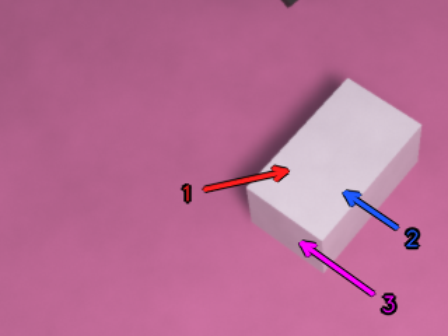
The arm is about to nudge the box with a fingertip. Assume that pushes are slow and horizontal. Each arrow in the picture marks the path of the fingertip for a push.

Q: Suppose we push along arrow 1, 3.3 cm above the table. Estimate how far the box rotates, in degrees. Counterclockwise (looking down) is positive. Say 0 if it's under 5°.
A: 17
